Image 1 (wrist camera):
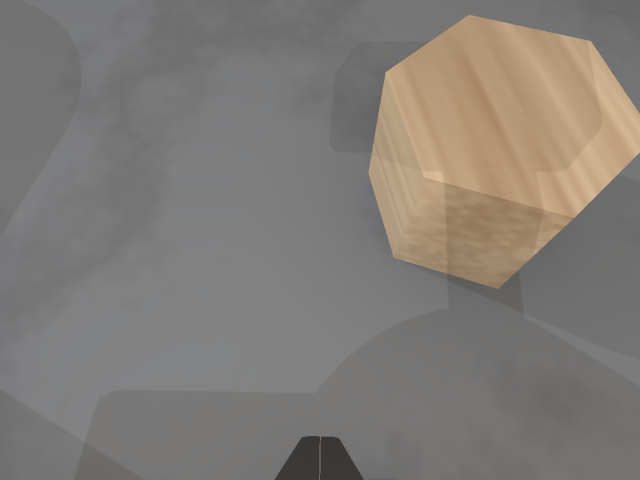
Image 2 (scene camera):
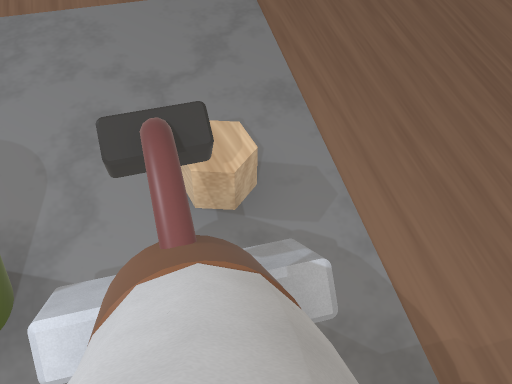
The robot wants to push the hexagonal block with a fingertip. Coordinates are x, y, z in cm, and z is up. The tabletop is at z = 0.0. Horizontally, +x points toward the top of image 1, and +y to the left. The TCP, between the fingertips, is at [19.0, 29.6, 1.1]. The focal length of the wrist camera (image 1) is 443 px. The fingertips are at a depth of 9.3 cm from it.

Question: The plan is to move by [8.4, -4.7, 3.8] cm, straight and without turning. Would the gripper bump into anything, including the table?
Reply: Yes.

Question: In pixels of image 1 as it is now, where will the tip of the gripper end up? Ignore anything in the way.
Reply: [537, 10]

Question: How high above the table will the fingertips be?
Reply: 4.9 cm
